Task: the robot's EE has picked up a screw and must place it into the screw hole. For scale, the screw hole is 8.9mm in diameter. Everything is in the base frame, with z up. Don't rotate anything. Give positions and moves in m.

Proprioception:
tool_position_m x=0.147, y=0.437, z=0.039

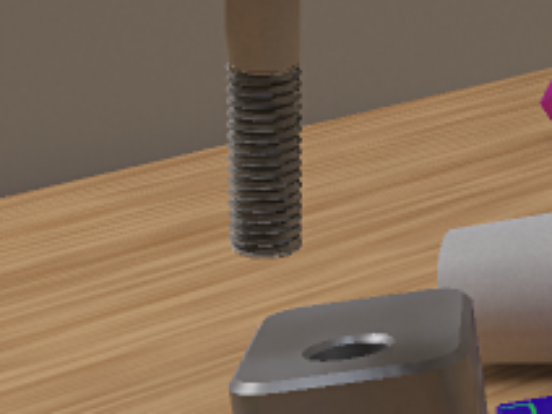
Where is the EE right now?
x=0.147, y=0.437, z=0.039

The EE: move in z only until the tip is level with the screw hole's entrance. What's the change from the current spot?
x=0.000, y=0.000, z=-0.012
